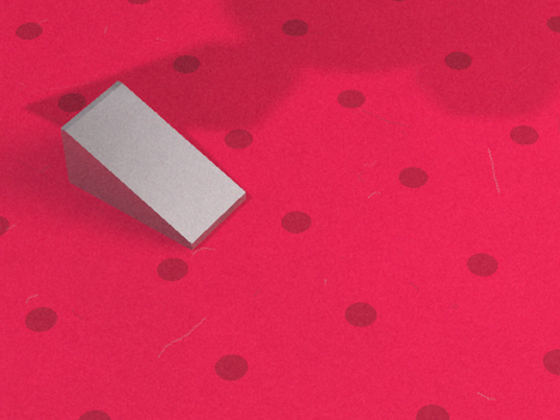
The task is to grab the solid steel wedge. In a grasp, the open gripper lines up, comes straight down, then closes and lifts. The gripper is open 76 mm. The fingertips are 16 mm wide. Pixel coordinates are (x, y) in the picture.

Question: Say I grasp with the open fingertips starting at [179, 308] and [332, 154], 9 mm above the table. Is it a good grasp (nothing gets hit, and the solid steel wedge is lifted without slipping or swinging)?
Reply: No
